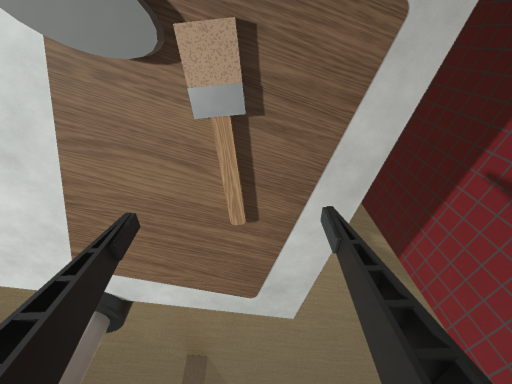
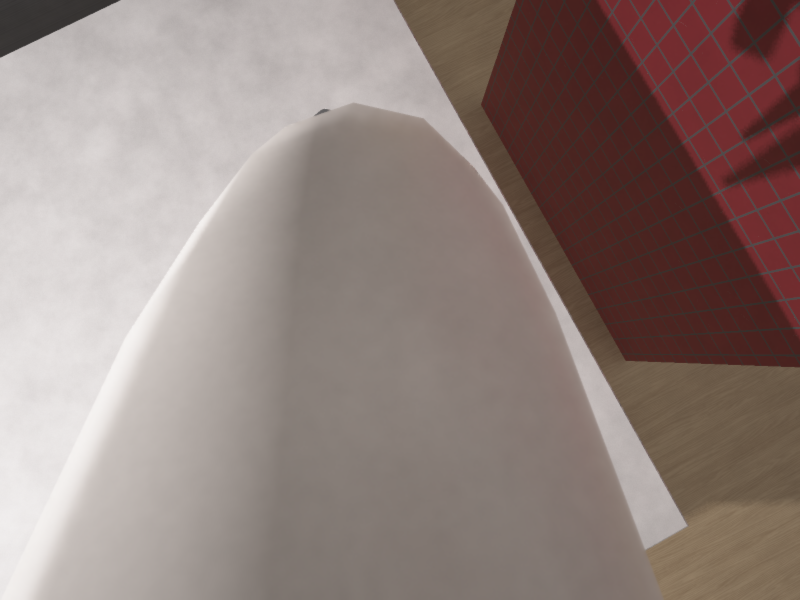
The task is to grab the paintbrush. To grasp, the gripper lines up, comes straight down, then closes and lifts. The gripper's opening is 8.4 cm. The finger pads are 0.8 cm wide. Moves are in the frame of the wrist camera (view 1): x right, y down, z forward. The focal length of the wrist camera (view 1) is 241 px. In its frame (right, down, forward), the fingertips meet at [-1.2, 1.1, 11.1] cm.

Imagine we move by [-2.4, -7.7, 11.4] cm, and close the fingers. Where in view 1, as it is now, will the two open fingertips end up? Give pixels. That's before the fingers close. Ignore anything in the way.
[172, 122] and [262, 120]

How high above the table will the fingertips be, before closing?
0.8 cm

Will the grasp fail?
No.

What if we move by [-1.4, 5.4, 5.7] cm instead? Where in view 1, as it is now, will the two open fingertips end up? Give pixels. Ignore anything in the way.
[158, 287] and [278, 282]

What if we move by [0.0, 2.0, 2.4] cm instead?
[159, 249] and [309, 244]
